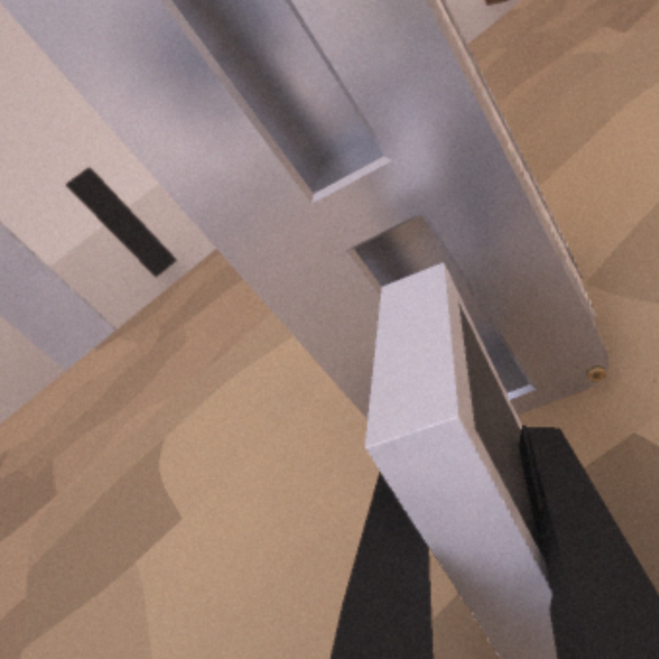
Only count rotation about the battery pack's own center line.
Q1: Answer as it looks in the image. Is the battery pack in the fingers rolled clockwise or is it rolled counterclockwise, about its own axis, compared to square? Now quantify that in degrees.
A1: Counterclockwise, 24°
